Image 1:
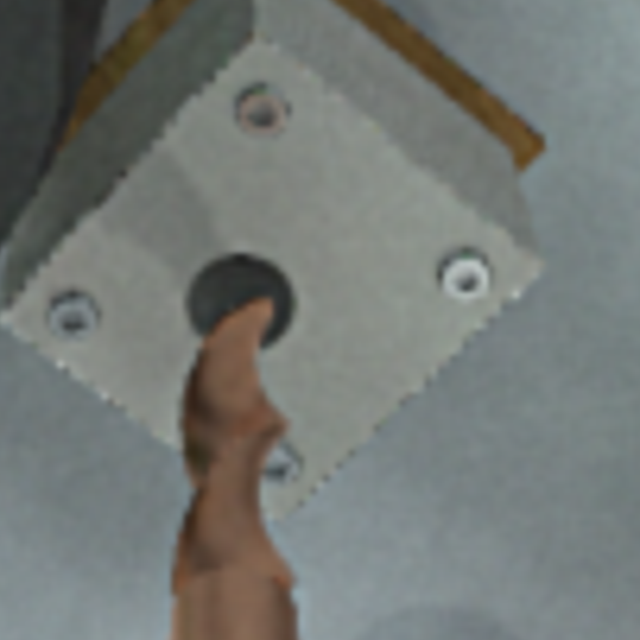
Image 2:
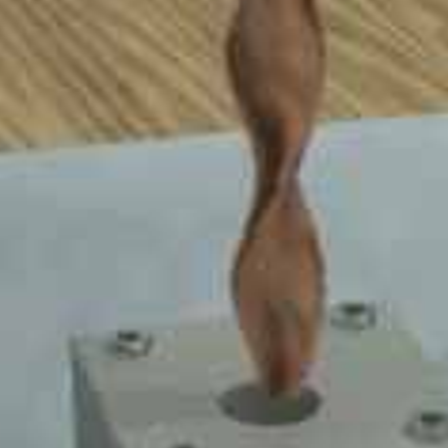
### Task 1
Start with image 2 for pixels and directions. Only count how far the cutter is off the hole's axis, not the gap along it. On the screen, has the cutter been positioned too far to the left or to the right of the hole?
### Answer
It has been positioned too far to the right.
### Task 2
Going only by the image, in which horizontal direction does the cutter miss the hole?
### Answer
Rightward
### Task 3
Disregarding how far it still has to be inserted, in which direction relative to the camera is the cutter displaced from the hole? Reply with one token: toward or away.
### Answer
toward
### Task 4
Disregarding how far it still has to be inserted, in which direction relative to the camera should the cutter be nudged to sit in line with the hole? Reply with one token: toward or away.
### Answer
away
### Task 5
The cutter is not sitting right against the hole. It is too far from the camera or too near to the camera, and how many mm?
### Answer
Too near to the camera, by 1.4 mm.
